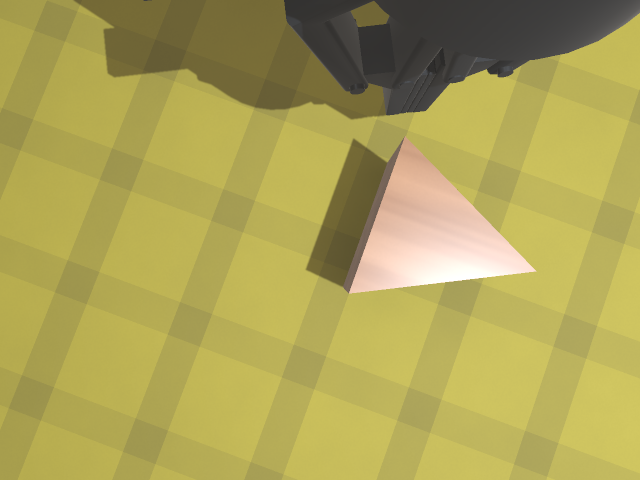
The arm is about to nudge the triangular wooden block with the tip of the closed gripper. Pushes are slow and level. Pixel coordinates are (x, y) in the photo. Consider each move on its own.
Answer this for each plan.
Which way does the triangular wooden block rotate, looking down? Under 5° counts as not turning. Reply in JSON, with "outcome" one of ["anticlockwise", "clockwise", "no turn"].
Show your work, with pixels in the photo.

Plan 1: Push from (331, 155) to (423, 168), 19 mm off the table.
Center of mass: (417, 236)
Looking along the push, its line passes 29 mm left of the center of mass.
Pushing on the left turns it clockwise.
Answer: {"outcome": "clockwise"}

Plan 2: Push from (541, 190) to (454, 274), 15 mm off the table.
Center of mass: (417, 236)
Looking along the push, its line passes 23 mm left of the center of mass.
Pushing on the left turns it clockwise.
Answer: {"outcome": "clockwise"}

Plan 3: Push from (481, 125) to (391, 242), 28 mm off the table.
Center of mass: (417, 236)
Looking along the push, its line passes 7 mm right of the center of mass.
Pushing on the right turns it counterclockwise.
Answer: {"outcome": "anticlockwise"}

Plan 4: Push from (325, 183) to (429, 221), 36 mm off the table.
Center of mass: (417, 236)
Looking along the push, its line passes 5 mm left of the center of mass.
Pushing on the left turns it clockwise.
Answer: {"outcome": "clockwise"}
